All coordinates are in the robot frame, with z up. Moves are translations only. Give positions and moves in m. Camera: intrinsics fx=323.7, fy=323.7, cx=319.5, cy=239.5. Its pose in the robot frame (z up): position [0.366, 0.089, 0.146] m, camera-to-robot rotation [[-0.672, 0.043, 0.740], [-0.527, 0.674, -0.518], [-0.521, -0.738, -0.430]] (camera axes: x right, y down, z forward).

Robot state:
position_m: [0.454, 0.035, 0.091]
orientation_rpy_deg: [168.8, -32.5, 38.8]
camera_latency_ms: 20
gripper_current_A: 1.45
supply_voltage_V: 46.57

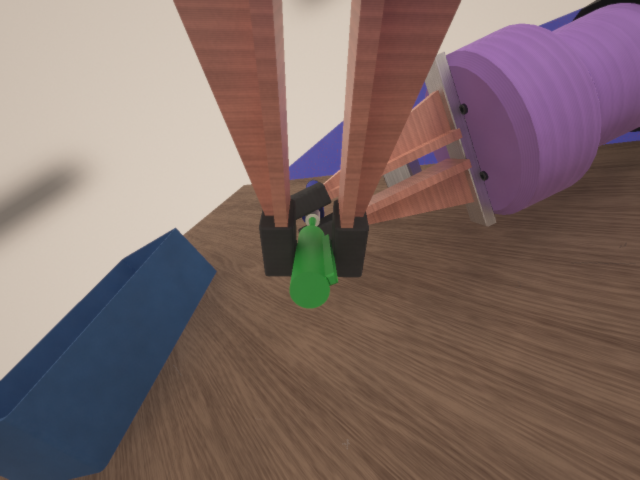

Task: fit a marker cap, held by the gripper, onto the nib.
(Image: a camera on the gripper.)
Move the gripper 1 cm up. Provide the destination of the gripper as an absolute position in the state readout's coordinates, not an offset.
[0.454, 0.035, 0.101]
